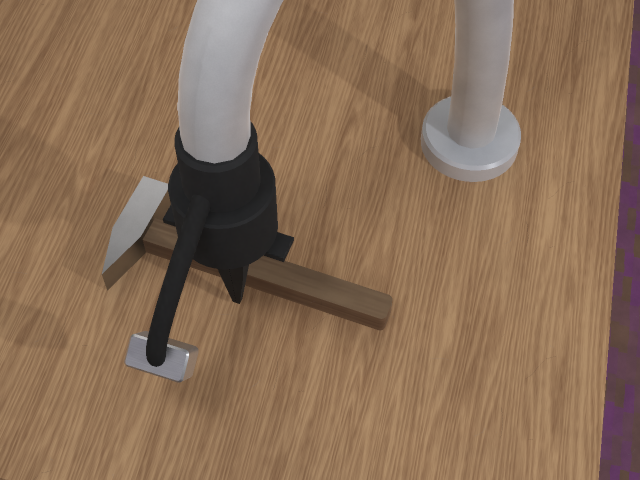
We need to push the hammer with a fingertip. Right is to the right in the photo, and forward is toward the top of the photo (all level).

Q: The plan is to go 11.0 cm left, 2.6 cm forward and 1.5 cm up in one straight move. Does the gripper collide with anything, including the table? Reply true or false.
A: true
